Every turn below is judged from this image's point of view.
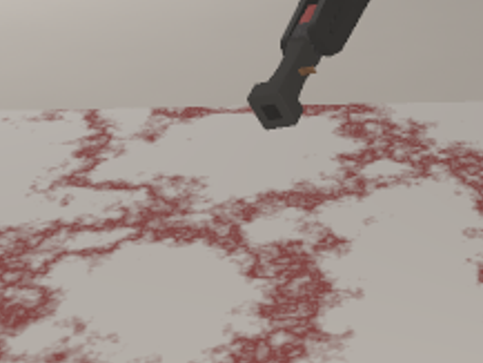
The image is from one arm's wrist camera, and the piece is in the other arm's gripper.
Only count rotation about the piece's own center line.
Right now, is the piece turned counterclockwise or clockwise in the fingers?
Clockwise
